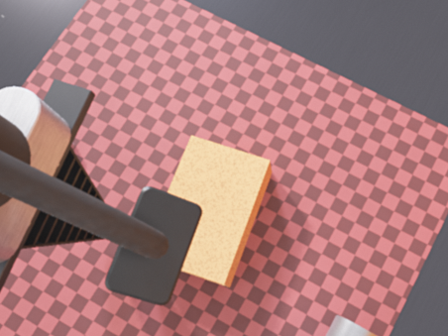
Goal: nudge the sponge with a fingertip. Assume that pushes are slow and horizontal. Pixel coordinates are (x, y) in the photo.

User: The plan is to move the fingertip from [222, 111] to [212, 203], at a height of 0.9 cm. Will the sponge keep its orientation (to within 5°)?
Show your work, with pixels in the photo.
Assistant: In the photo, it goes mostly down.
The center of mass is at [210, 211].
The push's line passes through the center of mass.
Pushing down, through the center of mass, slides it with almost no turn.
Answer: Yes
